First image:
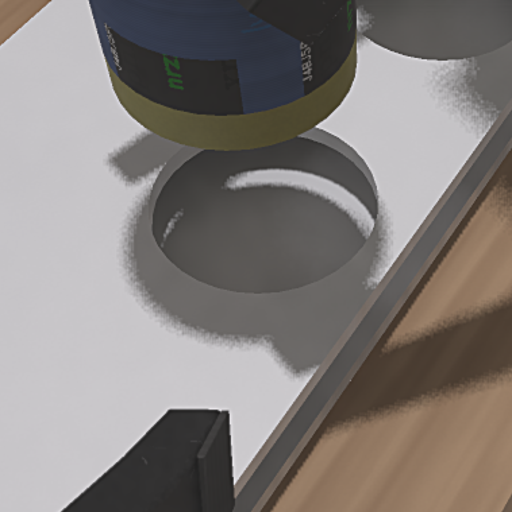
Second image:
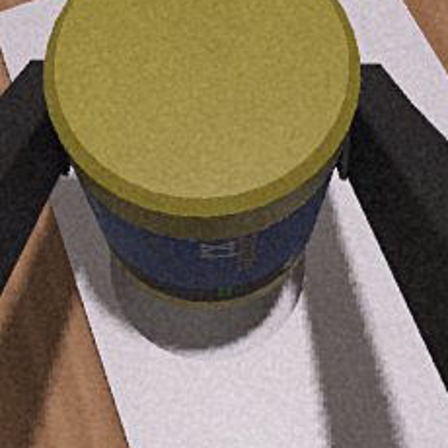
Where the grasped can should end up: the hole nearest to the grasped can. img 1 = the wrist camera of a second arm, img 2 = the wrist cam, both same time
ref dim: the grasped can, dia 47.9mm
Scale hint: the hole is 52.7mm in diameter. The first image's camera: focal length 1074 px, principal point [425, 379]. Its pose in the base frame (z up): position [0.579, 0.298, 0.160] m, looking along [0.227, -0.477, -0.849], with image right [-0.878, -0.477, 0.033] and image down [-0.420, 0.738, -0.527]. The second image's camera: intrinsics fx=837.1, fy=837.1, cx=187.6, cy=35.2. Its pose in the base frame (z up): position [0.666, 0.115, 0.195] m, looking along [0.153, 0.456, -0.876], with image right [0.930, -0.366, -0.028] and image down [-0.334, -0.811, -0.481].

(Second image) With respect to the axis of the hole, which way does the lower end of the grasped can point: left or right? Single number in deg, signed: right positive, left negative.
0

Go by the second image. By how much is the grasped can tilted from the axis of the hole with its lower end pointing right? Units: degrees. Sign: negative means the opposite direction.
0

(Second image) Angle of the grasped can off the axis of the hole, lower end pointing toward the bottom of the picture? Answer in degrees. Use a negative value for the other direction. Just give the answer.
0

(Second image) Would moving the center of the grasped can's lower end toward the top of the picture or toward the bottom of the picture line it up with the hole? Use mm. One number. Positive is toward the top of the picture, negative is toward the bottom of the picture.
-2

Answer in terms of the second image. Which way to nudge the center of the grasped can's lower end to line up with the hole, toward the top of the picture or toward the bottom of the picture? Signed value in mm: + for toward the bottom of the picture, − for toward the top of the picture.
2

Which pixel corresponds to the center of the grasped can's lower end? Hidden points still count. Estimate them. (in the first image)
[235, 68]

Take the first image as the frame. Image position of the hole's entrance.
[264, 201]

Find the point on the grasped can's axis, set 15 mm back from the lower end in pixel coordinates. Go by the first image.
[226, 6]

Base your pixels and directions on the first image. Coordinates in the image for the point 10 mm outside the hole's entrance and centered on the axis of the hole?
[259, 171]

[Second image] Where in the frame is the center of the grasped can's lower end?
[207, 201]

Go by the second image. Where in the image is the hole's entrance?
[207, 255]

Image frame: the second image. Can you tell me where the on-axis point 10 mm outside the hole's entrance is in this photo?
[206, 245]

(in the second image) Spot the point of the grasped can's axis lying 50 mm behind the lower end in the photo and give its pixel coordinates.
[203, 114]

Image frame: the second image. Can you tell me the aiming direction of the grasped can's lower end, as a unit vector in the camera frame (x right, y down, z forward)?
[0.03, 0.48, 0.88]

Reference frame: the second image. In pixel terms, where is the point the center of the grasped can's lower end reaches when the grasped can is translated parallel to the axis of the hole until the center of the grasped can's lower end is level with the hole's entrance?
[208, 248]

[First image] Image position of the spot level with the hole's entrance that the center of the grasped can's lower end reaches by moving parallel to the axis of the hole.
[256, 204]

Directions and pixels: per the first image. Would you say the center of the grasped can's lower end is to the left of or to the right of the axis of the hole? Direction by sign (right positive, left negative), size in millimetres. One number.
-2

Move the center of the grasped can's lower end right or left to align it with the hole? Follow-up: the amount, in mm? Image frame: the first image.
right, 2 mm
